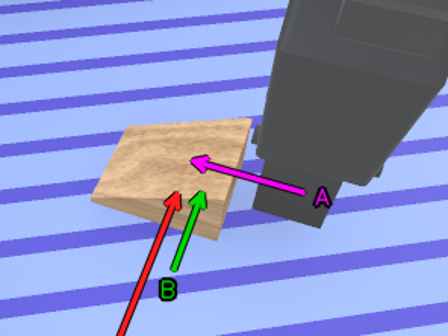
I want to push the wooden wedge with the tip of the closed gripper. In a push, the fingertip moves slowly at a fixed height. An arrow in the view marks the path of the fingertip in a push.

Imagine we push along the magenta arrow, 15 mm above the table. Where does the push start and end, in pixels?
From (303, 192) to (193, 161)

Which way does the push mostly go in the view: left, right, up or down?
left

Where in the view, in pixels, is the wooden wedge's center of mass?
(185, 172)

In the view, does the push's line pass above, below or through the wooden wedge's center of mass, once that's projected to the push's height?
Through it

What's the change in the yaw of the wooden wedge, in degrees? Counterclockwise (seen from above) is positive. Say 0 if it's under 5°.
0
